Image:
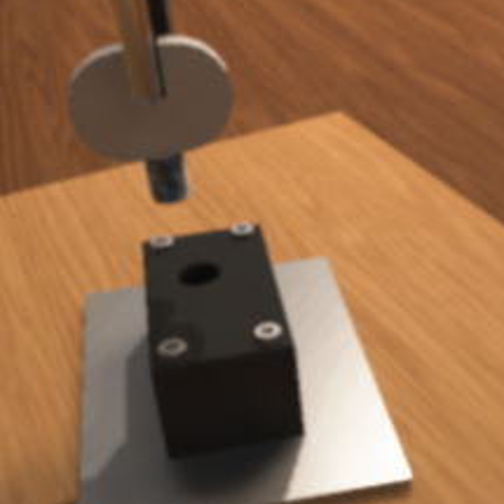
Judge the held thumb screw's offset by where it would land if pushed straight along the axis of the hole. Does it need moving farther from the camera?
No.
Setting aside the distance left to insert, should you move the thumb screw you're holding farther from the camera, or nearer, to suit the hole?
Nearer
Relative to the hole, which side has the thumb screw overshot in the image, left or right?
Left
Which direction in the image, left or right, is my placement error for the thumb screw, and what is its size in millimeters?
Left, 3 mm
